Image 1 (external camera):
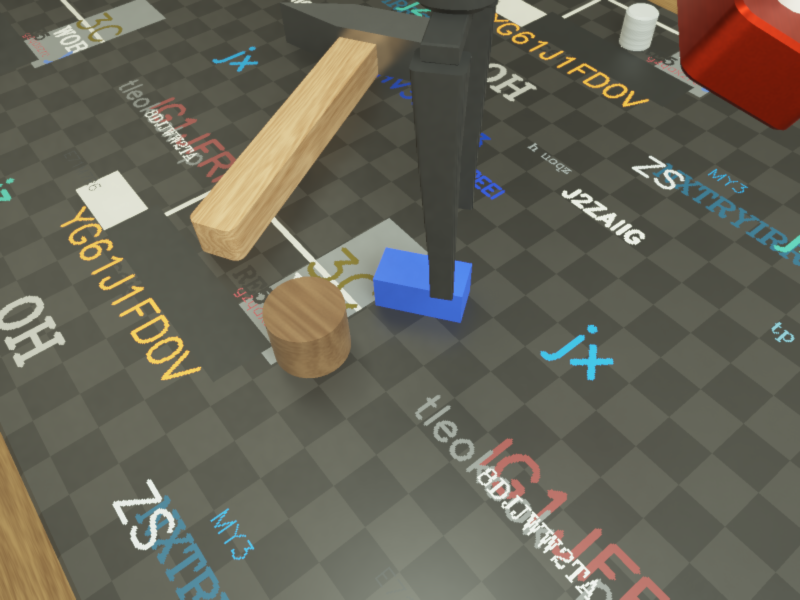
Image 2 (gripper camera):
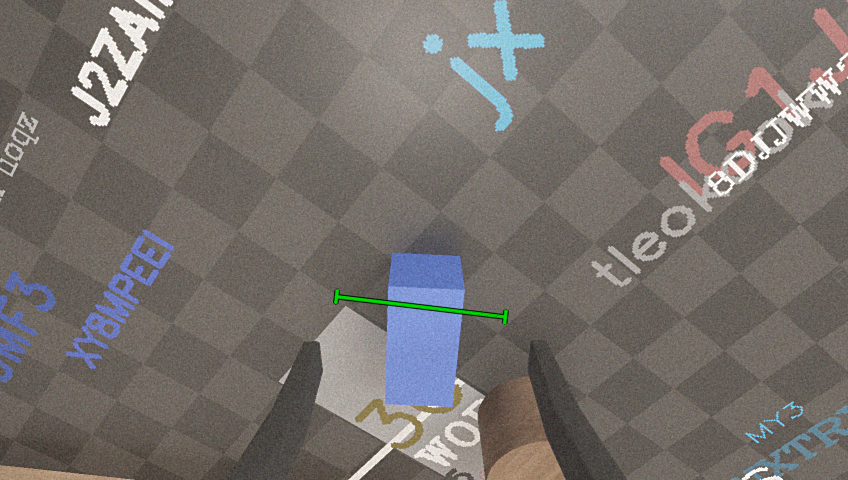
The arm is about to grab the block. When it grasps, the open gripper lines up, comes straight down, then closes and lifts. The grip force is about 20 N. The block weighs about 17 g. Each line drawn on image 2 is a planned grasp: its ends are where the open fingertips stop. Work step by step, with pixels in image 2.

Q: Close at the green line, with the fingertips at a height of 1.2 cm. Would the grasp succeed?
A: Open fingertips: (336, 296) and (505, 317)
Way in: clear.
The fingers overlap it by 0.8 cm from their tips.
Width at the pads: 2.1 cm
Once gripped, the pads press on it about 5° from head-on.
Weight: about 17 g
Center of mass: (422, 330), 1.0 cm horizontally from the middle of where it's gripped
The pads can hold that.
Answer: Yes.
